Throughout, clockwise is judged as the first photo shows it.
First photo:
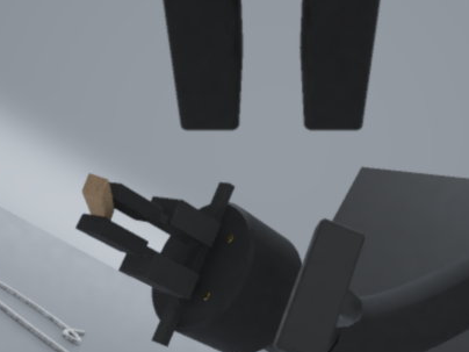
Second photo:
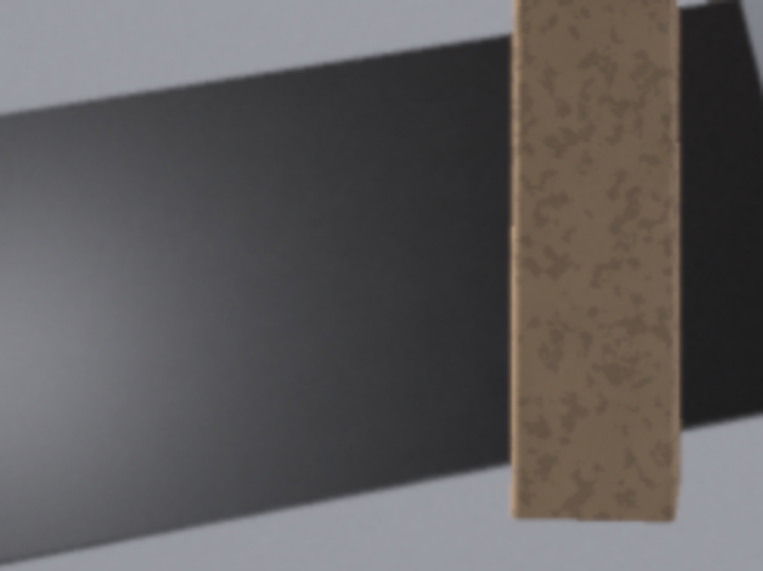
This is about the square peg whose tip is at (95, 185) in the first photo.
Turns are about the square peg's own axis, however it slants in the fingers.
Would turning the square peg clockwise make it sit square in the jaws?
Yes
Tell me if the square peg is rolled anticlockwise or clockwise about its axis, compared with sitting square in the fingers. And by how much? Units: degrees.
5° anticlockwise
